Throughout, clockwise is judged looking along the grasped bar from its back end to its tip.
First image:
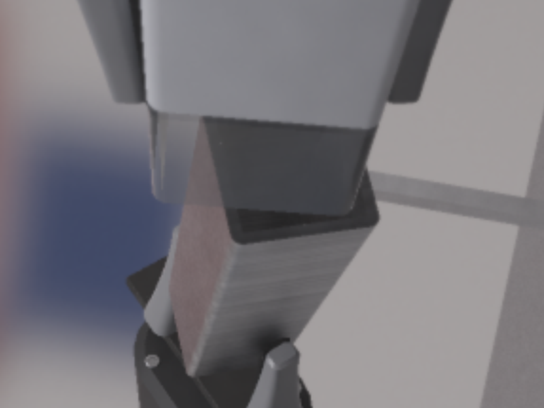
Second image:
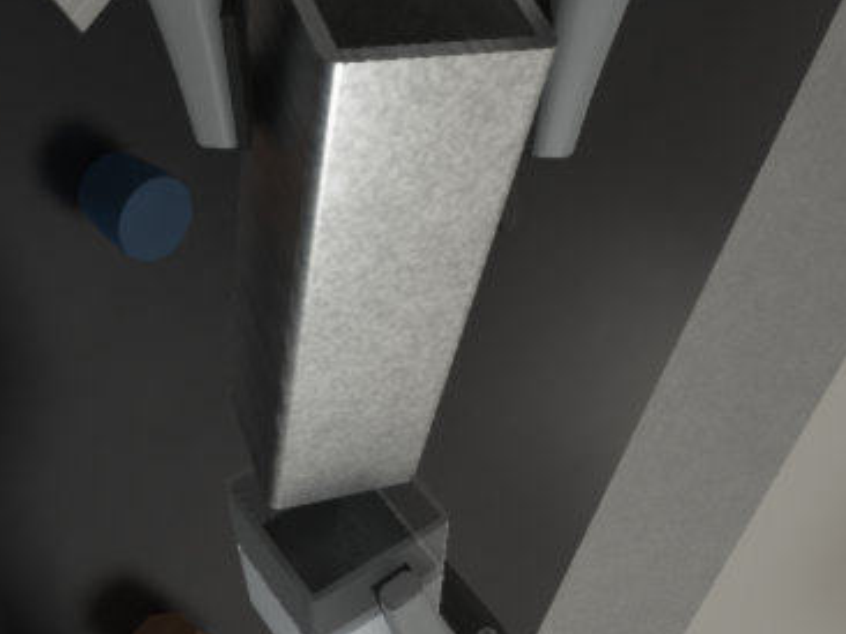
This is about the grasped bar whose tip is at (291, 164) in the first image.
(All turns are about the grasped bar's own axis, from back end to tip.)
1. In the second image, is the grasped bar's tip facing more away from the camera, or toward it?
Away

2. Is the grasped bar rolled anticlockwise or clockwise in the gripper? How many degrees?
Anticlockwise, 21 degrees
